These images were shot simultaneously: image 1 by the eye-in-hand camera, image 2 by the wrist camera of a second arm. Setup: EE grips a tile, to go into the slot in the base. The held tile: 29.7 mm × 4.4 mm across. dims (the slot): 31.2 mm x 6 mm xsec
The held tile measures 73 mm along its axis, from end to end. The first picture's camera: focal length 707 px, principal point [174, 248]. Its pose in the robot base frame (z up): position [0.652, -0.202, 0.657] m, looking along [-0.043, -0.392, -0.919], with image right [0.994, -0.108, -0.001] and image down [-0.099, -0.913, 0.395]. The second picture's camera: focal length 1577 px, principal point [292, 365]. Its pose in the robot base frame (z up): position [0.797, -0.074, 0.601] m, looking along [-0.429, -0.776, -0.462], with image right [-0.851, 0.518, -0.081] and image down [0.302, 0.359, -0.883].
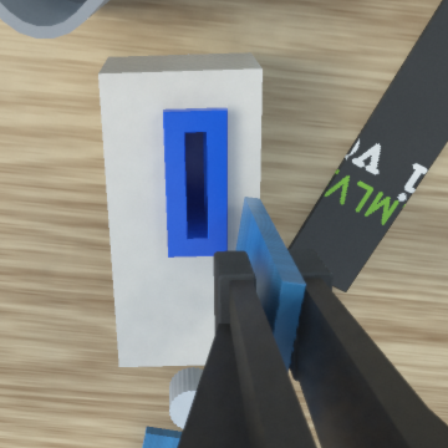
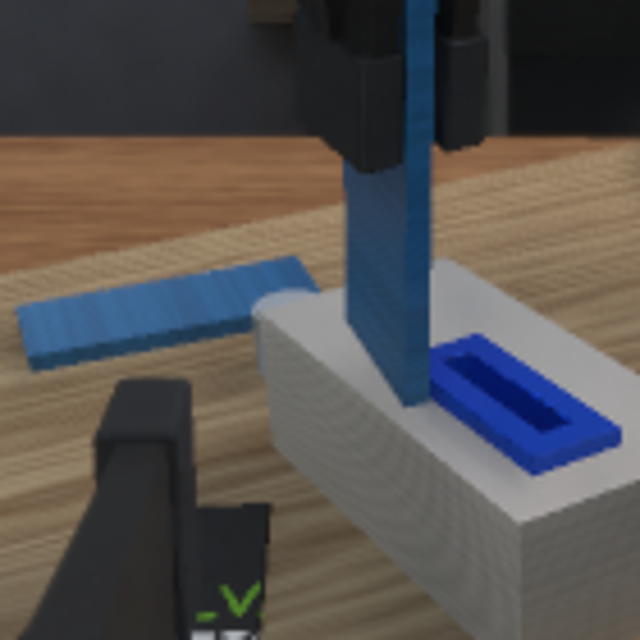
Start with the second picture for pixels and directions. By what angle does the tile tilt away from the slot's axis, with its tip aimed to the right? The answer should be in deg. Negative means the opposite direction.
-3
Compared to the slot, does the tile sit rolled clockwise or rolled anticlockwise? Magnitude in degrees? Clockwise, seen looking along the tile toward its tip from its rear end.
9° clockwise
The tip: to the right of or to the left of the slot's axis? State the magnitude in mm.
20 mm left
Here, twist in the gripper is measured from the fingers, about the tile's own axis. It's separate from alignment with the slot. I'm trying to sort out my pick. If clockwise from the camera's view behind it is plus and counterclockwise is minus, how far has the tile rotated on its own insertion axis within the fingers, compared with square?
9°
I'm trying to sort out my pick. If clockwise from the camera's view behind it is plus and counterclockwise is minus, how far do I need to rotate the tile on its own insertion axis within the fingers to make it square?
-9°
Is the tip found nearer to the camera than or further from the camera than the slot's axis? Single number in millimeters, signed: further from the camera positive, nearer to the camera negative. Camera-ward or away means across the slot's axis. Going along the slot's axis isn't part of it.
9
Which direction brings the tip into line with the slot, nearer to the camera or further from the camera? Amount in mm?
9 mm nearer
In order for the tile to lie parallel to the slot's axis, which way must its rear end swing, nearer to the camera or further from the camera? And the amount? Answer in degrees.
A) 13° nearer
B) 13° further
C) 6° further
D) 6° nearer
C
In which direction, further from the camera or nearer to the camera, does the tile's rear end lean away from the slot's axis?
Nearer
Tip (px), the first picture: [243, 247]
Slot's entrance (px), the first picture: [196, 187]
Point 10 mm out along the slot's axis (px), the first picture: [197, 199]
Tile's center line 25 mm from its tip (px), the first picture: [253, 275]
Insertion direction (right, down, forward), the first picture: [0.00, -0.39, 0.92]
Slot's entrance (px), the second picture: [504, 389]
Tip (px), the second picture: [385, 361]
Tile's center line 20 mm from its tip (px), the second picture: [385, 264]
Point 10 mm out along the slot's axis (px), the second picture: [502, 338]
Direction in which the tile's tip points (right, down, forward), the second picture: [0.03, 0.83, 0.55]
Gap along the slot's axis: 2 mm
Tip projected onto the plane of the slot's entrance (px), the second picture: [386, 370]
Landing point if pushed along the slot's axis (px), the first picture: [243, 244]
